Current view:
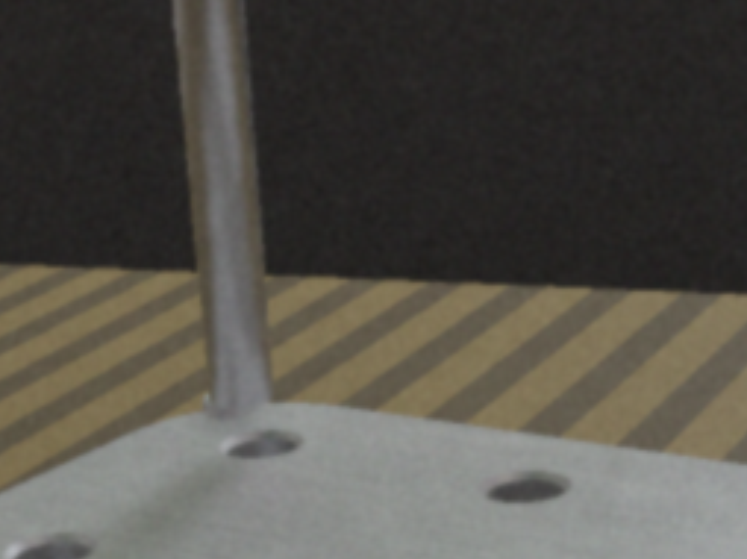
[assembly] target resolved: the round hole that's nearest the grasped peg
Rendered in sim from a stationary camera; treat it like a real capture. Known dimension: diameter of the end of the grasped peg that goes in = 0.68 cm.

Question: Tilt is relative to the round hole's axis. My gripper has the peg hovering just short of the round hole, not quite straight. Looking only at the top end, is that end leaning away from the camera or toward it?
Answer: Toward the camera.

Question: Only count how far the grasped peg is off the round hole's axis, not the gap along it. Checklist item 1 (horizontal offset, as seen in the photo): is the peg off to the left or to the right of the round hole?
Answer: Left
